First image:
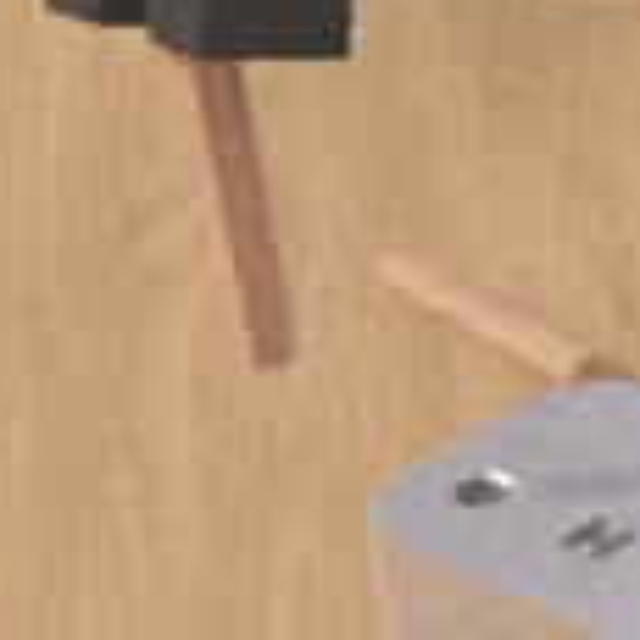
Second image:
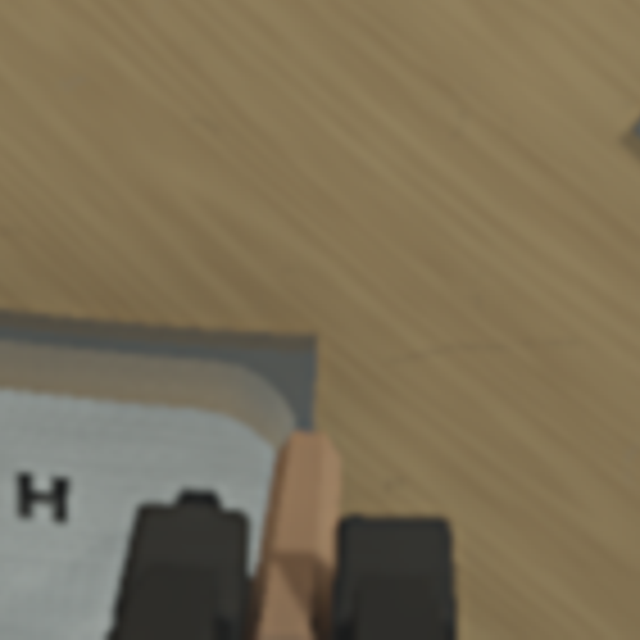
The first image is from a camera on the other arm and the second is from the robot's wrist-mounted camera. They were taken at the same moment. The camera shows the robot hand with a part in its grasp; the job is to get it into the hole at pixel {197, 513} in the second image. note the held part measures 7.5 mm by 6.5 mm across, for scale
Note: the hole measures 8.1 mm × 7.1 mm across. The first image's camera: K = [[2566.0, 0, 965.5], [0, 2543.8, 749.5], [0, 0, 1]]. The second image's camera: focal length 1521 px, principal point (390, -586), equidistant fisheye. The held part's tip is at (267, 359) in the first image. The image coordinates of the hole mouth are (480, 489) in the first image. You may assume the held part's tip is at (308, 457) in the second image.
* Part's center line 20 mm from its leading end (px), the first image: (235, 204)
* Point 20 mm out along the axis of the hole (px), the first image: (457, 348)
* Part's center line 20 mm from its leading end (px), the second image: (301, 516)
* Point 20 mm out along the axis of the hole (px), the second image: (180, 570)
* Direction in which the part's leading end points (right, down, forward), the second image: [-0.02, 0.34, 0.94]
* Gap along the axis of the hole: 21.5 mm
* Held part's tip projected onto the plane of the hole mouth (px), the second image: (314, 405)
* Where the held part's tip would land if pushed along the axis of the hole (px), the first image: (299, 513)

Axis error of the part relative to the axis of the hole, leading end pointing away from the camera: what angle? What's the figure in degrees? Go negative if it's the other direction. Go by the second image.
0

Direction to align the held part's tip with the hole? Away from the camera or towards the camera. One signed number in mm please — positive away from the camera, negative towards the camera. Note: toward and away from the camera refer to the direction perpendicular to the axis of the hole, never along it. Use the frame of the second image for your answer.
19.0

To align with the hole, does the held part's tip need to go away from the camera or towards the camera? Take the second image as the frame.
Away
